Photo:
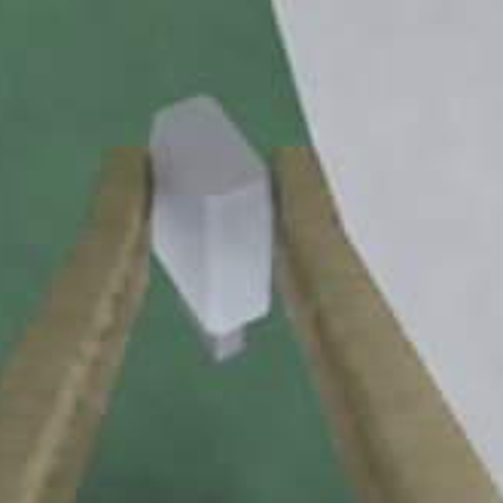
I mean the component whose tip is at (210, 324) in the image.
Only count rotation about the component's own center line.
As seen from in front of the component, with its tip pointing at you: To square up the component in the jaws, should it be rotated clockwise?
no
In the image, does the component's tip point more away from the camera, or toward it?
away
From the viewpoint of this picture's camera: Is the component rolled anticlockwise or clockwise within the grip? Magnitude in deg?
anticlockwise, 29°
